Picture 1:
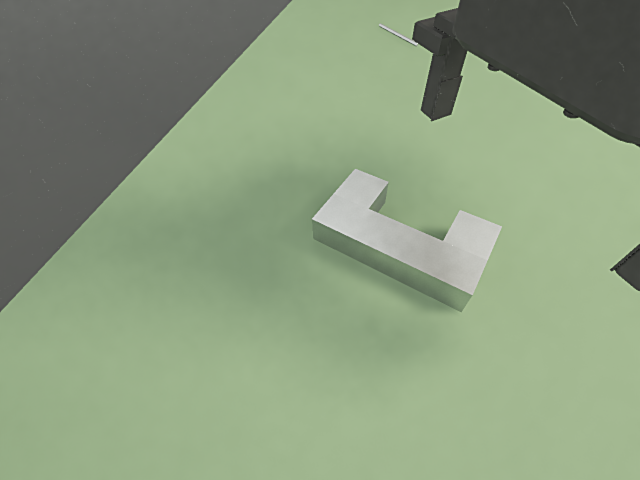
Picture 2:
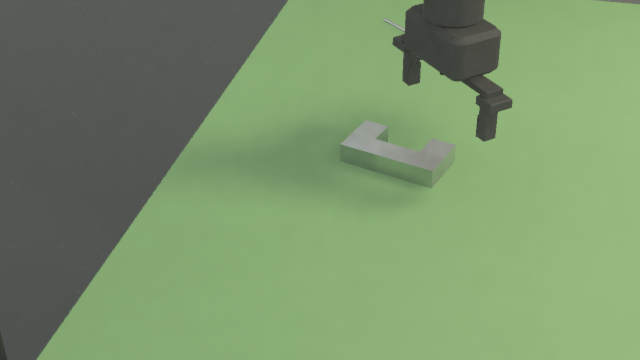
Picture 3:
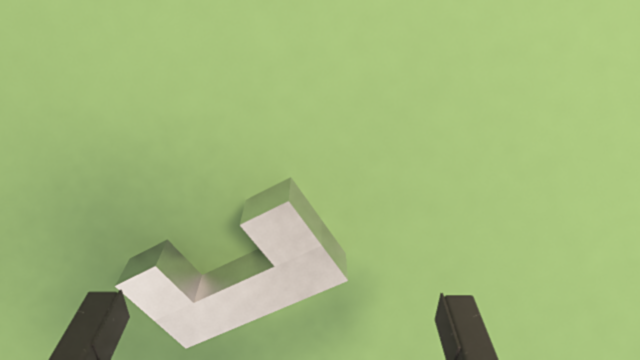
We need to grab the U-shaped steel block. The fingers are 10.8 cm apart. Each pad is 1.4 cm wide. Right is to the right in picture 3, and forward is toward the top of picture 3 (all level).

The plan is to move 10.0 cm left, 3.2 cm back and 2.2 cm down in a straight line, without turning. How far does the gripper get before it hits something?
All the way
